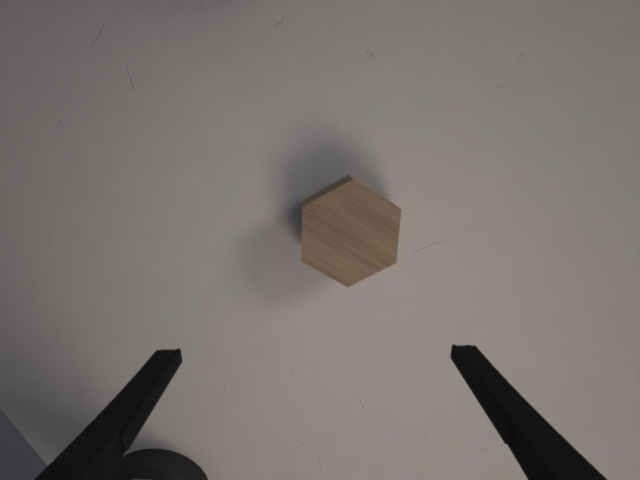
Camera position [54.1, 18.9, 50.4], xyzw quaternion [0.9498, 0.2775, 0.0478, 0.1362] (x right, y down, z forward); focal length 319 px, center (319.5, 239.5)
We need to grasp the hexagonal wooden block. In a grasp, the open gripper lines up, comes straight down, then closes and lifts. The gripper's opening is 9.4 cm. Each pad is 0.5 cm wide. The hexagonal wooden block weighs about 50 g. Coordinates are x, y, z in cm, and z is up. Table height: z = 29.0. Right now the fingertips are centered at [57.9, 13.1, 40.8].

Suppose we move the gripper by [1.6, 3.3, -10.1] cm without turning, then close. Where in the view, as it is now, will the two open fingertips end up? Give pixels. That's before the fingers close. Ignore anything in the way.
[291, 227] and [438, 226]

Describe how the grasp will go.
It's held firmly, and lifts cleanly.

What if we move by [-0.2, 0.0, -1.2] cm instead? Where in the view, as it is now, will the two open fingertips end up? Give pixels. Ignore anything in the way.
[190, 332] and [434, 329]

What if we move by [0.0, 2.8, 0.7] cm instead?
[213, 301] and [517, 297]

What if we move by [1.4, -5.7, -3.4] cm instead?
[183, 407] and [371, 404]

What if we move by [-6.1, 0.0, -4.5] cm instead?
[98, 229] and [305, 227]

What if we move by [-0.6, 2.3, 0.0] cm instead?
[195, 295] and [480, 292]

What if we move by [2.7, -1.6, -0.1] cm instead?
[229, 416] and [478, 412]

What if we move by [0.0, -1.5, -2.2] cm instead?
[186, 347] and [408, 344]

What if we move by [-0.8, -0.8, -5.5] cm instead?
[203, 292] and [385, 290]
